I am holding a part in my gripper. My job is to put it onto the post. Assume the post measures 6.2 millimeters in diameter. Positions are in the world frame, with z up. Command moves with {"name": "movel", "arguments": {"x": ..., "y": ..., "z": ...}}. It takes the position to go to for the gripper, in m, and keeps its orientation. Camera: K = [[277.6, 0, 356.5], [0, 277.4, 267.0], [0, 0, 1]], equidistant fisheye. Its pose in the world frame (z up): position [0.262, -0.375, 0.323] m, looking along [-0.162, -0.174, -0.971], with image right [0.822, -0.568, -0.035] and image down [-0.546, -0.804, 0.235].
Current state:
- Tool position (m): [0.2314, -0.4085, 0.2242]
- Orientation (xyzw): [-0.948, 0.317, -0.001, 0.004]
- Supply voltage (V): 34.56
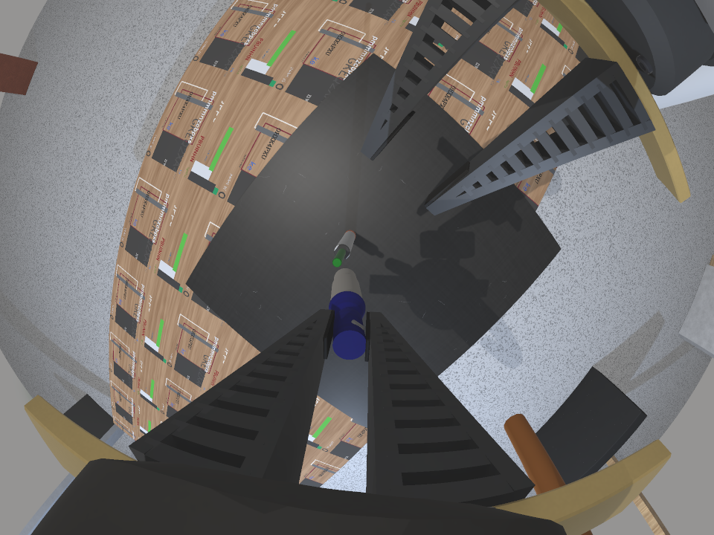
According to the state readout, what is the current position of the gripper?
[0.2314, -0.4085, 0.2242]
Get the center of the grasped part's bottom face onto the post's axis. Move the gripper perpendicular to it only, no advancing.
{"name": "movel", "arguments": {"x": 0.2298, "y": -0.3994, "z": 0.2242}}
